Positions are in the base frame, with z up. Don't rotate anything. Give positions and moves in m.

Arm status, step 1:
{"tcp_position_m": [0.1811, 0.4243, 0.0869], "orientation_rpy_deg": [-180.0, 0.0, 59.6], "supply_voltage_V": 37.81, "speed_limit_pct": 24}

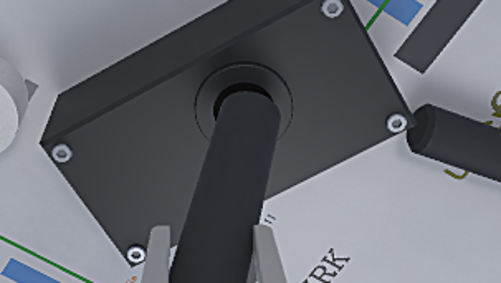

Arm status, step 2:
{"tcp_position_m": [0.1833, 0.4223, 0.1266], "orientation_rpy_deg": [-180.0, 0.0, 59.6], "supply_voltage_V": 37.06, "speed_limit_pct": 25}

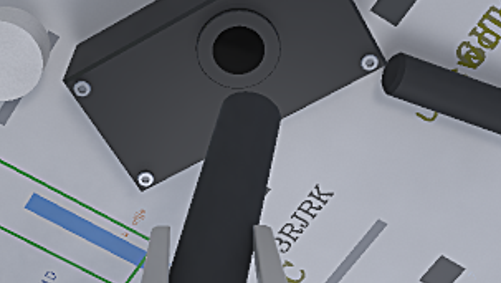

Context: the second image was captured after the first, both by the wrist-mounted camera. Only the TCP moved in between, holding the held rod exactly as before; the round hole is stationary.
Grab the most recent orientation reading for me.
[-180.0, 0.0, 59.6]
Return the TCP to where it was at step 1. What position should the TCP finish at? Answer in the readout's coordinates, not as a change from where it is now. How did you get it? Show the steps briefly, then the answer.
Now at [0.1833, 0.4223, 0.1266]
Move by [-0.0022, 0.0020, -0.0397]
x: 0.1833 - 0.0022 = 0.1811
y: 0.4223 + 0.0020 = 0.4243
z: 0.1266 - 0.0397 = 0.0869
So: [0.1811, 0.4243, 0.0869]
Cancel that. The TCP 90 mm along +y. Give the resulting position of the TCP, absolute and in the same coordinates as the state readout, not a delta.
[0.1833, 0.5123, 0.1266]
